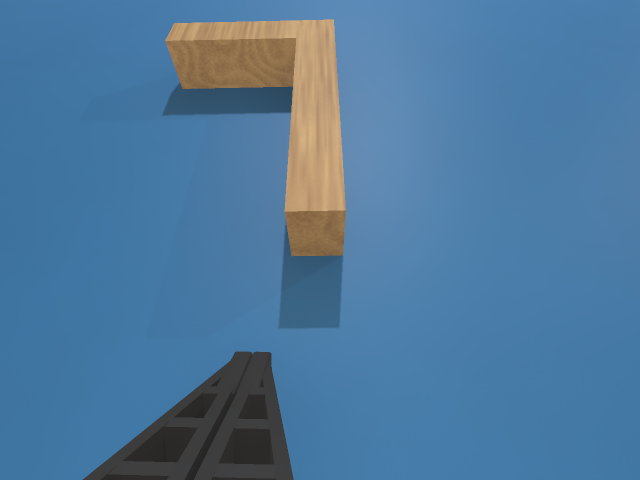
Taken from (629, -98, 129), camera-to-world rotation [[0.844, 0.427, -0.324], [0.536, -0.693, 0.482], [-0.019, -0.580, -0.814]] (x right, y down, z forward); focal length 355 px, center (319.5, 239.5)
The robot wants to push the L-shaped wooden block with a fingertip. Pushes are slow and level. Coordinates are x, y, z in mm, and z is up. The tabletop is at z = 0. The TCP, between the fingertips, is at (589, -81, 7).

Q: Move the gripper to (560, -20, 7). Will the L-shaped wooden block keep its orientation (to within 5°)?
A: Yes

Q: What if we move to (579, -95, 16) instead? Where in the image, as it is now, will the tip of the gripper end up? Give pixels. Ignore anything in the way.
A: (193, 376)

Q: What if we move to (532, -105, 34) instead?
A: (36, 300)
